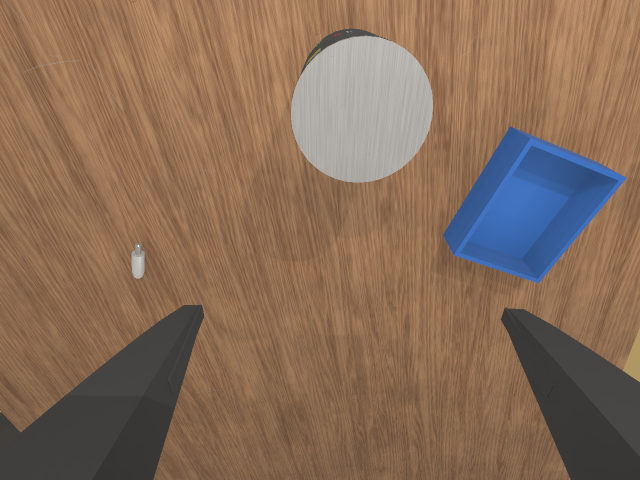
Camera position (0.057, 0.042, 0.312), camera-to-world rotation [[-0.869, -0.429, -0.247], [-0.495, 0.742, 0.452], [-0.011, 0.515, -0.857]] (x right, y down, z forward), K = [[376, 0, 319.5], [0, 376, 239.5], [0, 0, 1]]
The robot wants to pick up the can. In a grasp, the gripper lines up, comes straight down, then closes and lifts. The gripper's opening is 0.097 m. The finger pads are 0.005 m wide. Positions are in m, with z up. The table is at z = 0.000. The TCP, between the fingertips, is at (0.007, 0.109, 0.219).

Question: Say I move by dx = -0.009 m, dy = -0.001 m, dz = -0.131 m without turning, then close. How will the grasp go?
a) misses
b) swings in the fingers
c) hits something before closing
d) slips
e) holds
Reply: d

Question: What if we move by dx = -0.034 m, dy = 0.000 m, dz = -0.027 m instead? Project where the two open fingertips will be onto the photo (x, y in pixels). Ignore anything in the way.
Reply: (300, 297) and (538, 300)

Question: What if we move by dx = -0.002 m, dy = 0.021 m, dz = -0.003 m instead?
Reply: (189, 344) and (459, 347)

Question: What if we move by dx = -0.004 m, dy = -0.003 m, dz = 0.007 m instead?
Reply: (214, 324) and (529, 328)

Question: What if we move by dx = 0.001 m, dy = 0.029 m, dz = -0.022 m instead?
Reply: (190, 318) and (427, 321)

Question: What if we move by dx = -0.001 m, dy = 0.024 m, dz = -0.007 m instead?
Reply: (187, 342) and (449, 345)

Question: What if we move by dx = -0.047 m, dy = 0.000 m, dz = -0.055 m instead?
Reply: (327, 269) and (529, 271)

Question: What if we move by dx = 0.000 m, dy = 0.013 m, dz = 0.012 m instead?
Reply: (178, 362) and (488, 366)

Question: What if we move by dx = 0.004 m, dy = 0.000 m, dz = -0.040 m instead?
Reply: (220, 241) and (455, 243)
